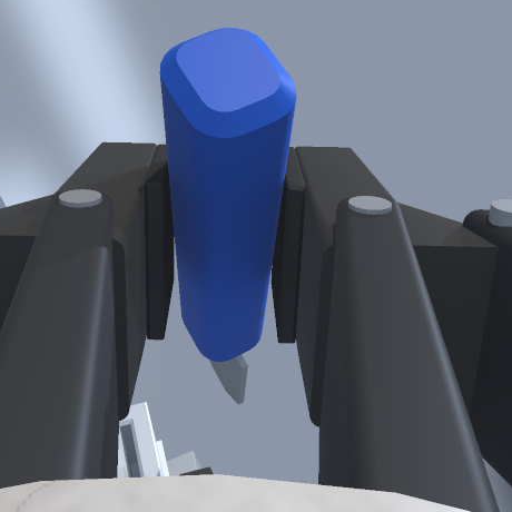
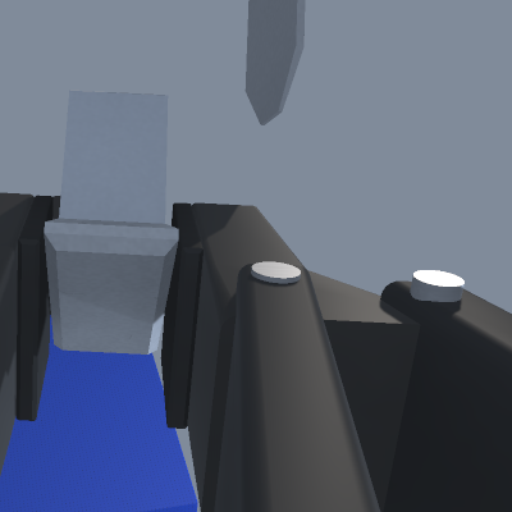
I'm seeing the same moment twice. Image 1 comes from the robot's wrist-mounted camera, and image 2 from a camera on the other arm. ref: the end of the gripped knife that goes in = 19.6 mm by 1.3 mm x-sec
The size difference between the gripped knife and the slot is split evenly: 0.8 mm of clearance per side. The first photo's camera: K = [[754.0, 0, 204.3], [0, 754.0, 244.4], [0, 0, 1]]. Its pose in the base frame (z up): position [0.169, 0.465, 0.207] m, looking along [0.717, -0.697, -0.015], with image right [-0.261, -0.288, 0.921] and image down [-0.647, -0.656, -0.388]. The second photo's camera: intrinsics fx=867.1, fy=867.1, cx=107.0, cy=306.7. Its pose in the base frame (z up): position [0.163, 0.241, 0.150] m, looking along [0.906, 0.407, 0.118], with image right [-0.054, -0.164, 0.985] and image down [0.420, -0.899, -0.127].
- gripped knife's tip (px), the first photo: (220, 378)
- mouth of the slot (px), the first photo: (131, 459)
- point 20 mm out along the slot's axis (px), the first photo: (117, 411)
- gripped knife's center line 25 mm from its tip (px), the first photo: (221, 337)
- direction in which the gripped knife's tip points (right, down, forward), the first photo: [0.01, 0.49, 0.87]
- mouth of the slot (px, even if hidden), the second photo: (115, 159)
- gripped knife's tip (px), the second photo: (271, 118)
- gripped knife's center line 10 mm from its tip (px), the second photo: (273, 58)
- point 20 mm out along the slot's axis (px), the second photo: (120, 52)
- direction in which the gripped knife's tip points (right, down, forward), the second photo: [-0.05, 0.99, -0.13]
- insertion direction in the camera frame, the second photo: [-0.05, 0.91, -0.42]
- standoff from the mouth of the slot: 13.9 mm
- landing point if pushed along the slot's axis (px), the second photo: (274, 192)
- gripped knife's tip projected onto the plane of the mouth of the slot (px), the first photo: (224, 412)
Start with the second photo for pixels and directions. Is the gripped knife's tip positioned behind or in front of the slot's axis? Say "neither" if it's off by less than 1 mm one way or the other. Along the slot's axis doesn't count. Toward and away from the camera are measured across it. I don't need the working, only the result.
behind
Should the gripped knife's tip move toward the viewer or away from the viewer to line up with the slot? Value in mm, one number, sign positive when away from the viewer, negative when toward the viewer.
-9.3
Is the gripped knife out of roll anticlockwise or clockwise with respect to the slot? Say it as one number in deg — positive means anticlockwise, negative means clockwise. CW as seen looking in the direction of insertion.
13
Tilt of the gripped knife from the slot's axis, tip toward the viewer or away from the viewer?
away
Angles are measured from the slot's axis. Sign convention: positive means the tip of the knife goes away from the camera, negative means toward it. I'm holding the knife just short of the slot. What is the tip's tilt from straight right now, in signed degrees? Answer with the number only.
18
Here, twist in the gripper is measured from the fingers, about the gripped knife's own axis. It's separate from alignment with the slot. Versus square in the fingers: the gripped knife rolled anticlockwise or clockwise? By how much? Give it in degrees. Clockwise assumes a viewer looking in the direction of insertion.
29° anticlockwise
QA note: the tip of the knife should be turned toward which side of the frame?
Right
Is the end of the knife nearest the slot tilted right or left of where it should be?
left
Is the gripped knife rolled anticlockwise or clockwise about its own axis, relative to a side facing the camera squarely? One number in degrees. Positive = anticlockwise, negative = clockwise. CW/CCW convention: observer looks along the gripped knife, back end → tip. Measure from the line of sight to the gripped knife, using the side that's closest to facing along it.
24
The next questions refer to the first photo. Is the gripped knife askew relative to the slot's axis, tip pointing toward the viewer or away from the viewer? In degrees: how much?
18° away
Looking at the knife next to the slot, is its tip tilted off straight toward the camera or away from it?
Its tip is tilted off away from the camera.
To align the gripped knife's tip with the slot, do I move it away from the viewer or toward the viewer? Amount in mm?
7.5 mm toward
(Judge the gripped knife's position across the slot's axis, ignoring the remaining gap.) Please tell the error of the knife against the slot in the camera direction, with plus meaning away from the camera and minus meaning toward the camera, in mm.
+7.5 mm
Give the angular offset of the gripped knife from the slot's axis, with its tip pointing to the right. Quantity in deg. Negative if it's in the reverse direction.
-1
